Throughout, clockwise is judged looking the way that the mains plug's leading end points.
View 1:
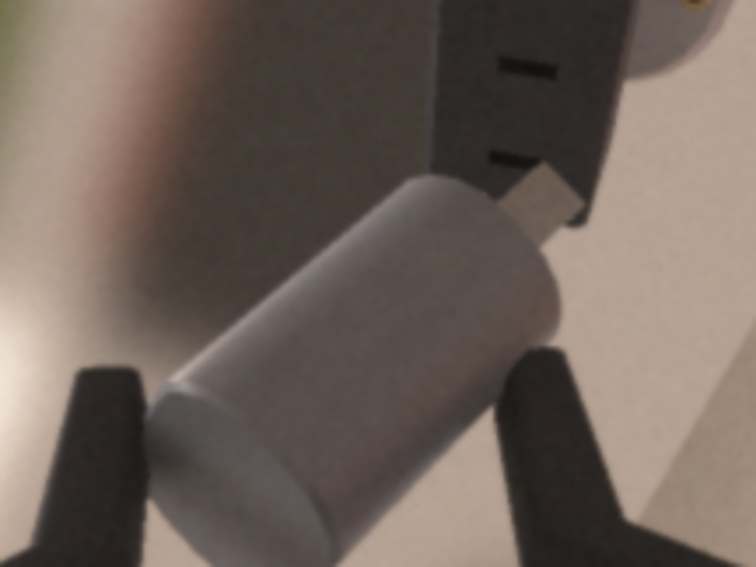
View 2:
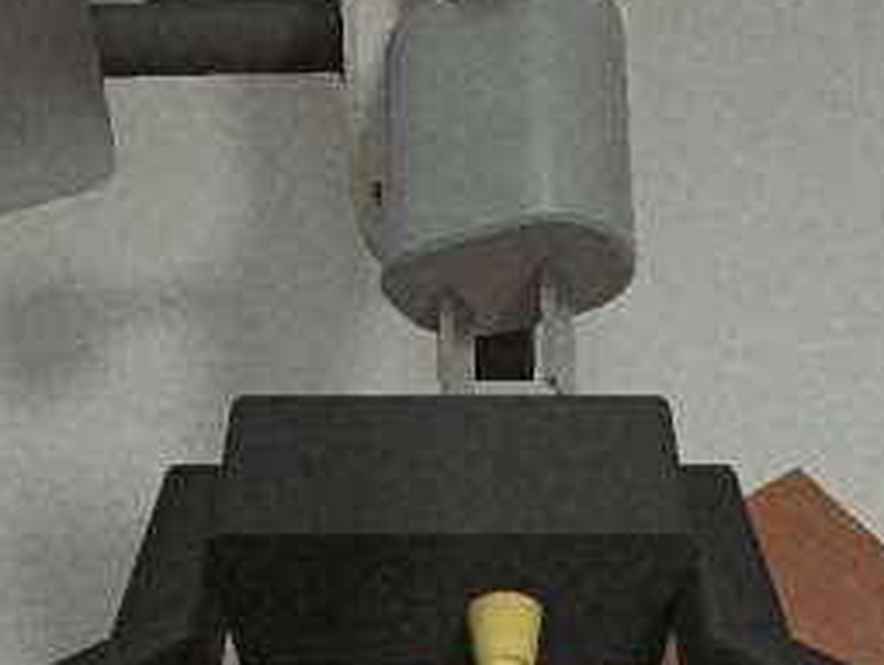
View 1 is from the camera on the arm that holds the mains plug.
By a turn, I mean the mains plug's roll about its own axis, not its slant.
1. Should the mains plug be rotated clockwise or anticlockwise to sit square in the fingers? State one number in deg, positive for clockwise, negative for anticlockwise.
-26.4
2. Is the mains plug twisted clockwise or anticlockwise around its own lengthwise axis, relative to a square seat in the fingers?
clockwise
